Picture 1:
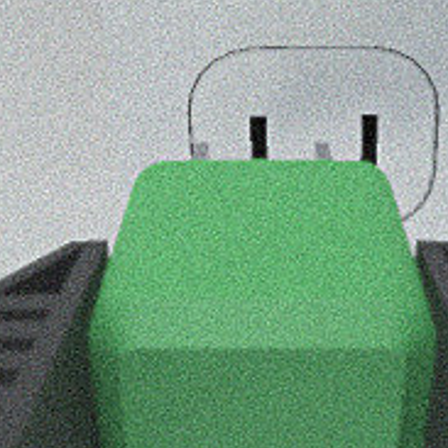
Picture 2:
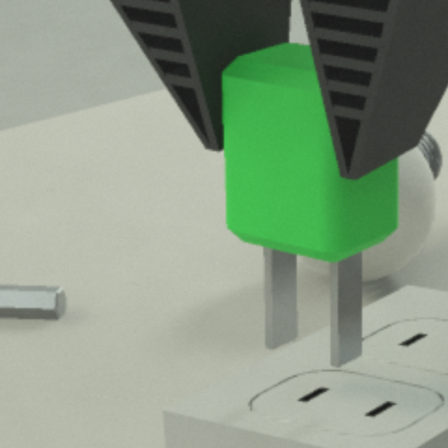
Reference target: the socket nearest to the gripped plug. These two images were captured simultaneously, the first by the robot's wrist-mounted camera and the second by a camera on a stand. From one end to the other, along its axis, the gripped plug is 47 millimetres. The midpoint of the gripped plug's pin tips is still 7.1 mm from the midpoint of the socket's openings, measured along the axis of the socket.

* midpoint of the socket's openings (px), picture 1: (314, 141)
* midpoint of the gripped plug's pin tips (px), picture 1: (261, 167)
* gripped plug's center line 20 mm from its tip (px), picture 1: (261, 249)
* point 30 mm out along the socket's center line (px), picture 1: (318, 262)
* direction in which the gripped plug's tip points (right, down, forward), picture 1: [0.00, -0.57, 0.82]
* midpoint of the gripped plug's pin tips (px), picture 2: (313, 353)
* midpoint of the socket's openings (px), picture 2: (346, 401)
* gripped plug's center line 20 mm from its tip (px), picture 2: (312, 231)
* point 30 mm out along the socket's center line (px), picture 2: (339, 217)
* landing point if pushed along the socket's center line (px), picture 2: (315, 395)
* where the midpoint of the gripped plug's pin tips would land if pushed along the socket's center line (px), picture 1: (264, 144)
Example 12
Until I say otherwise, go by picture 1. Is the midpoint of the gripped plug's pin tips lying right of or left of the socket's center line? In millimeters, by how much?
5.7 mm left
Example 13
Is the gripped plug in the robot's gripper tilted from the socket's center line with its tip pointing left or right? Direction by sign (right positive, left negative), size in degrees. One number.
-2
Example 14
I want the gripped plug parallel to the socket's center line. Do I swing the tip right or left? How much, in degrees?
2 degrees right
